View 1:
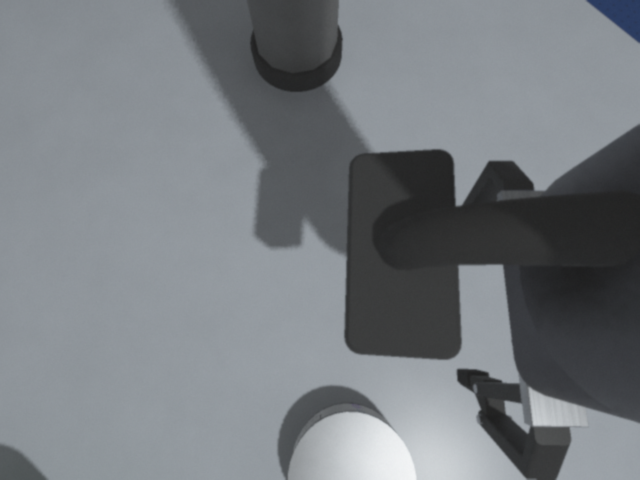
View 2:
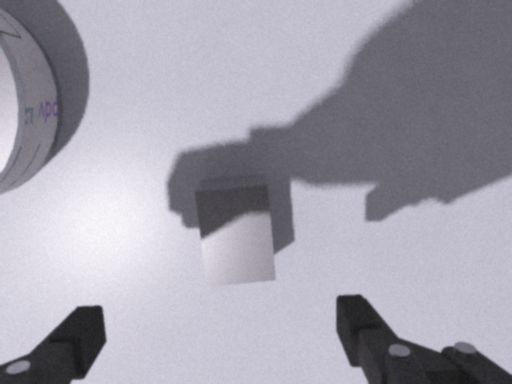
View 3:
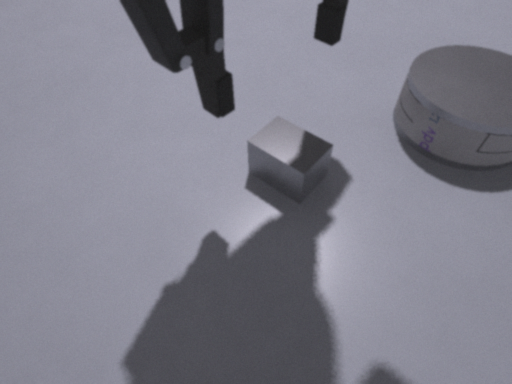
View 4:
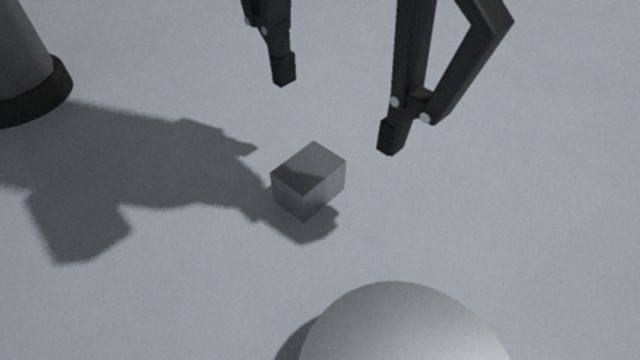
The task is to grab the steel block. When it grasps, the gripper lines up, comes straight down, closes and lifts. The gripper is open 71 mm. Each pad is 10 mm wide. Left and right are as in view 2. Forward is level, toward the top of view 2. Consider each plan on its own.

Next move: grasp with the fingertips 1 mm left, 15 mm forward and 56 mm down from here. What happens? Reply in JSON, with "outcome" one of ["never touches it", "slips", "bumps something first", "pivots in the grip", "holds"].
{"outcome": "holds"}

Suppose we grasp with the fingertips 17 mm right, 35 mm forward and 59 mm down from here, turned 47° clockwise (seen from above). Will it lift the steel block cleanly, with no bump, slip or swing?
No.

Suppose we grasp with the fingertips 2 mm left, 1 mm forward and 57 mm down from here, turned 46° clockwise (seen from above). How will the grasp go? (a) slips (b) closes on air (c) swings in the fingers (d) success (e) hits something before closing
a

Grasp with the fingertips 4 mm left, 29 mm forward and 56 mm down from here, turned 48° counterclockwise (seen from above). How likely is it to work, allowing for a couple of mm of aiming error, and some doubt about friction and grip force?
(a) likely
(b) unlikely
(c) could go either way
b

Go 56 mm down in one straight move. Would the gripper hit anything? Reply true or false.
false

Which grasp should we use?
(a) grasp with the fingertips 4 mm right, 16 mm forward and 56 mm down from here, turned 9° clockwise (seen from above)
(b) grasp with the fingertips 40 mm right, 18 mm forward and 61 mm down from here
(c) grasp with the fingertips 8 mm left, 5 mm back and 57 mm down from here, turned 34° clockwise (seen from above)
(a)
